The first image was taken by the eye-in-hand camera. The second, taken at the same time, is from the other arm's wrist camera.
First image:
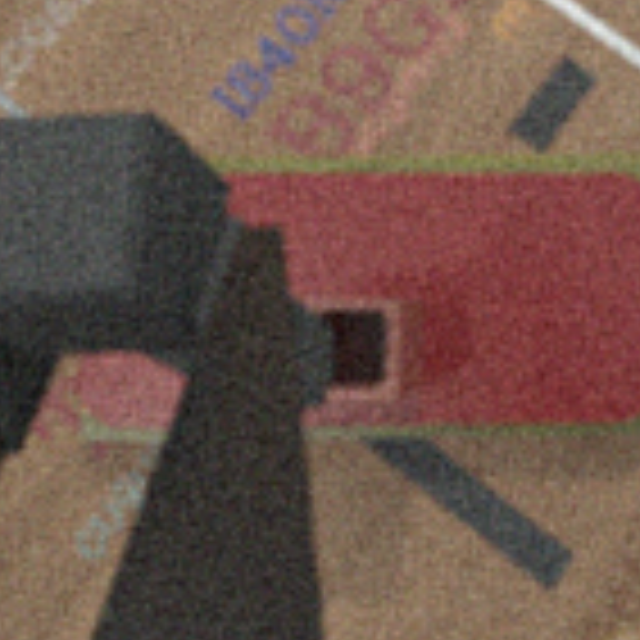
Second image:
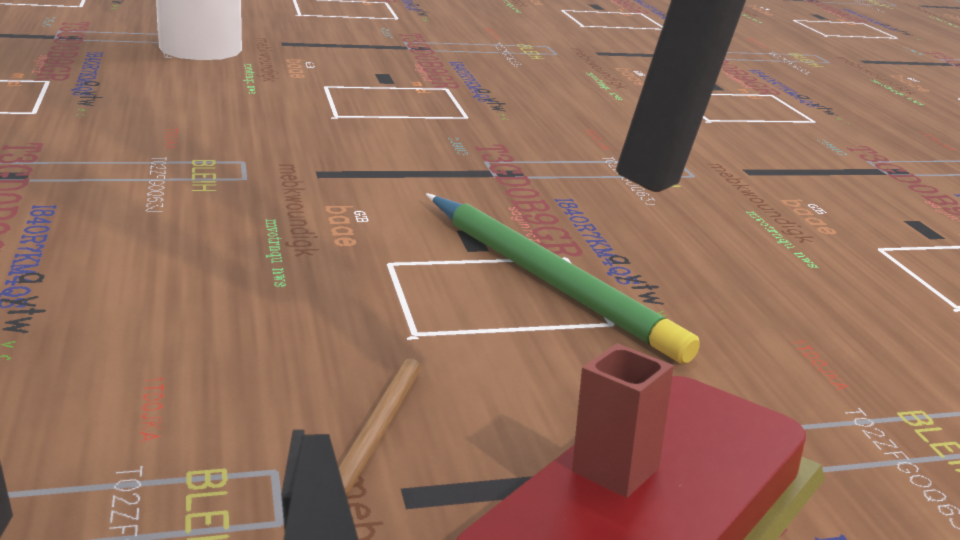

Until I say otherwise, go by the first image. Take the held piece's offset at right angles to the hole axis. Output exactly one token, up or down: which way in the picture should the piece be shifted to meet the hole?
up

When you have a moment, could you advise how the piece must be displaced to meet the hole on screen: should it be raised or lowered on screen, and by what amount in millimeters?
Raised, 0.8 mm

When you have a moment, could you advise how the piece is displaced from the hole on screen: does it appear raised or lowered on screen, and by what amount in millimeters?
Lowered, 0.8 mm

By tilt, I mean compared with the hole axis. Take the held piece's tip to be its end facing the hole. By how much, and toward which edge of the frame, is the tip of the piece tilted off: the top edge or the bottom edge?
11.5° toward the bottom edge

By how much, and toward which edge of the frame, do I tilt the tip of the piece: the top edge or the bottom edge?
11.5° toward the top edge

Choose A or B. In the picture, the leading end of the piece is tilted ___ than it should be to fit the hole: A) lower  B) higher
A

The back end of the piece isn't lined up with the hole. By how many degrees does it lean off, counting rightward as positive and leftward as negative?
-3.1°

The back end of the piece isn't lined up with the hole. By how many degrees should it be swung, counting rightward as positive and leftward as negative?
+3.1°
